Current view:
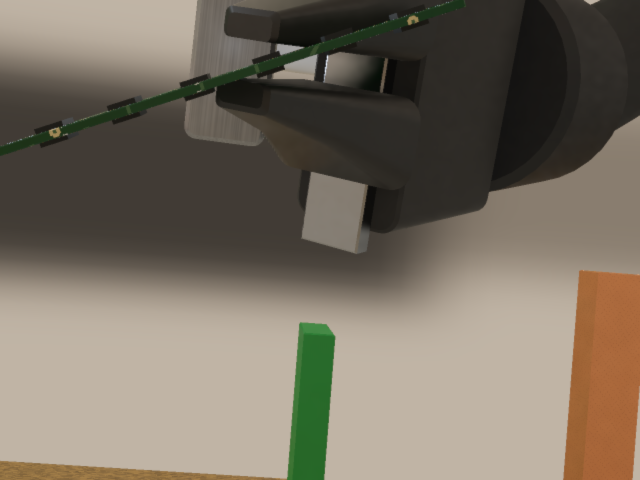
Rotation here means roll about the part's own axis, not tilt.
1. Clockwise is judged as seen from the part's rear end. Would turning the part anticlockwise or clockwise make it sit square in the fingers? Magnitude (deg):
Anticlockwise, 26°
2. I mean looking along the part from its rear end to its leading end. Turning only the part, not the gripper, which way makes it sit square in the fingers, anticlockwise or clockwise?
Anticlockwise
